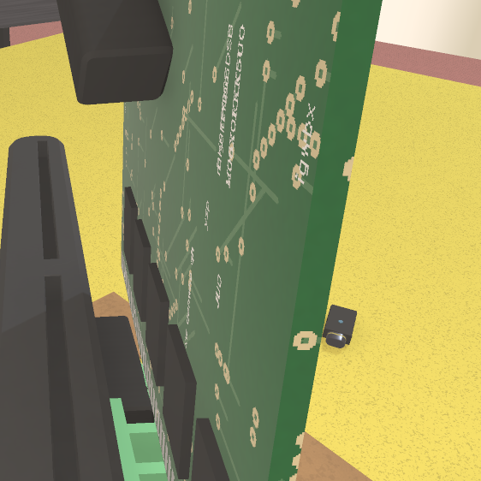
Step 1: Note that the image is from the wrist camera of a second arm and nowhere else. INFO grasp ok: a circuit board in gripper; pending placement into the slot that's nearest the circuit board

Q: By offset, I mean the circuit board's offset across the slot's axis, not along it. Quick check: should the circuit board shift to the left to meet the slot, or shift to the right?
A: It should shift to the left.

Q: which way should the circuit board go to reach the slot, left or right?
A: left

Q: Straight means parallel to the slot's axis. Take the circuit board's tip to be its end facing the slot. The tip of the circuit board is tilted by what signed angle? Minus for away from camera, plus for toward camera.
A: +2°

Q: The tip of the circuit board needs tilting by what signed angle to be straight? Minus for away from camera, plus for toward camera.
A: -2°

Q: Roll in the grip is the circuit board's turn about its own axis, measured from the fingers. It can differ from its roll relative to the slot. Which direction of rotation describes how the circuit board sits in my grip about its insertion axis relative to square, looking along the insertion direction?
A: Clockwise

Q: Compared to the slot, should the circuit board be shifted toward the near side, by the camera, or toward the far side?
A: Toward the near side, 2.1 mm.

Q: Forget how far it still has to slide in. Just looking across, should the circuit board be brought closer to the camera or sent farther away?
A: closer

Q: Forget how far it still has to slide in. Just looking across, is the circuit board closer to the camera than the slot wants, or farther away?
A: farther away

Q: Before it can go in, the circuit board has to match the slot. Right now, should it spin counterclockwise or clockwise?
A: counterclockwise

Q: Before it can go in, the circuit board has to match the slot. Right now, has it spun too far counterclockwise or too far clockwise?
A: clockwise

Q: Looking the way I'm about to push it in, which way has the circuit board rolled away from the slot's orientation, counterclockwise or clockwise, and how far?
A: Clockwise, 2°.
